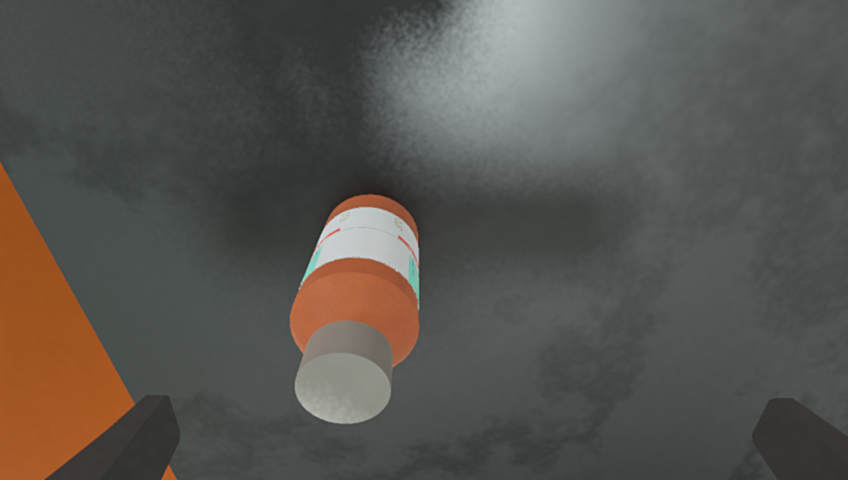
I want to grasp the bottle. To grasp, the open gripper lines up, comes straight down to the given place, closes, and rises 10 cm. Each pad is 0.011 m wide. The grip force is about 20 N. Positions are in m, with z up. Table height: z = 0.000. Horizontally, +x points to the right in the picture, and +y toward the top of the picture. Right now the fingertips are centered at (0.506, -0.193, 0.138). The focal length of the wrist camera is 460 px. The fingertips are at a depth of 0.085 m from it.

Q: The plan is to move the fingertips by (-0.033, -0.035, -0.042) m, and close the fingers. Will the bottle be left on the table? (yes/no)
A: no
